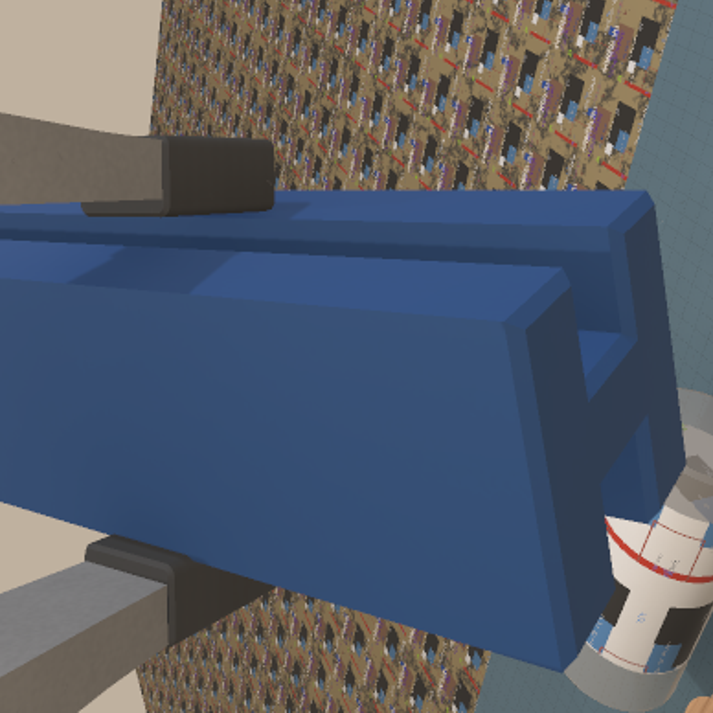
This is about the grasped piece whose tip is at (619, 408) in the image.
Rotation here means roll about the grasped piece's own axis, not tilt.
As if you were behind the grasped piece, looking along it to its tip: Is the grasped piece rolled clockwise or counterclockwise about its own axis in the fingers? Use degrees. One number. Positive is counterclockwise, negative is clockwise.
-17

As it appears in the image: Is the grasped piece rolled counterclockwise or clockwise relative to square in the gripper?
Counterclockwise

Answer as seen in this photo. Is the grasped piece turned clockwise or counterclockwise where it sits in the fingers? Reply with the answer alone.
Counterclockwise

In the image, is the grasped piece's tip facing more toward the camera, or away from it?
Toward
